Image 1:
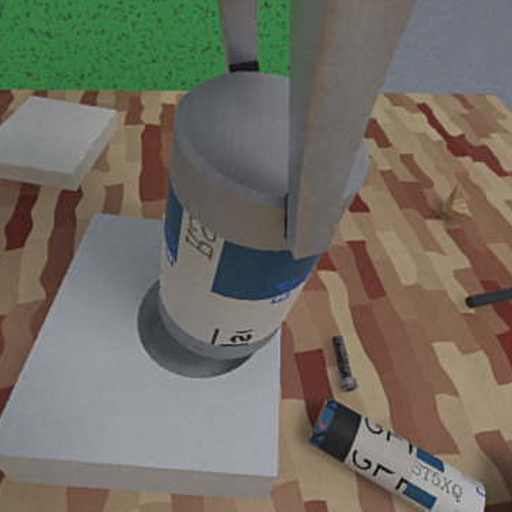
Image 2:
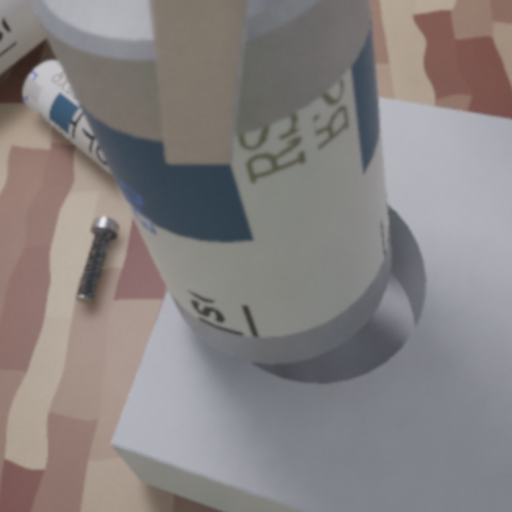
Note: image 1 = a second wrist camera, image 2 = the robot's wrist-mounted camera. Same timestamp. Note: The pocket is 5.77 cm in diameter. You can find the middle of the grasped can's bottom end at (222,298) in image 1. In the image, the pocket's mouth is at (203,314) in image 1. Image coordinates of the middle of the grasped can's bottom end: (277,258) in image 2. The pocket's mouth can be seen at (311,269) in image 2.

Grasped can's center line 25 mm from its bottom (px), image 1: (232,268)
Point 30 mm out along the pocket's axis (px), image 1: (205,275)
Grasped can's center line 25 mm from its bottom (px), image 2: (261,199)
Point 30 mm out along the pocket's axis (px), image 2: (308,211)
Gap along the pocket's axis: 9 mm
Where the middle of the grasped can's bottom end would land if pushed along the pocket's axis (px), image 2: (279,275)
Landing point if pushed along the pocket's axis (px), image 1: (221,309)
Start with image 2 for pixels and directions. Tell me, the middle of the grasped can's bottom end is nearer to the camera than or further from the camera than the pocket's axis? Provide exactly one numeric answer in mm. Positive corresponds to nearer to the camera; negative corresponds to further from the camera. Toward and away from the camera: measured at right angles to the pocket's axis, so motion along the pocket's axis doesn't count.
1
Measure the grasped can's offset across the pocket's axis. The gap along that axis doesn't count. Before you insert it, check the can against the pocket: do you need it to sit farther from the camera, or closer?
Farther
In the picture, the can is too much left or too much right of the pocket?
Too much left
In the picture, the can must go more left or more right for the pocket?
More right
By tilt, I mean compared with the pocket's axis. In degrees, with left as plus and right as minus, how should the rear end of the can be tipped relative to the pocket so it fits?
-4.8°
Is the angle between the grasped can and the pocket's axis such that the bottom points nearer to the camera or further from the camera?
Nearer
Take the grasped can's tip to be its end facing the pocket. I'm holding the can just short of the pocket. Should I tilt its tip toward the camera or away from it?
Away from the camera.
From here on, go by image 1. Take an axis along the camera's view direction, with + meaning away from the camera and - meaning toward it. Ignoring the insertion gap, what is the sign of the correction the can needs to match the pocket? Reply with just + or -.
-
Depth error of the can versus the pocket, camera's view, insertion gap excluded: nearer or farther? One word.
farther
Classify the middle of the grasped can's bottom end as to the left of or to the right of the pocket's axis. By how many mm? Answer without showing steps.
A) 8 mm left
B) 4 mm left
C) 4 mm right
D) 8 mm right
D
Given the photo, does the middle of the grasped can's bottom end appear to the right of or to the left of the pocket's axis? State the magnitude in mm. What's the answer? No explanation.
8 mm right
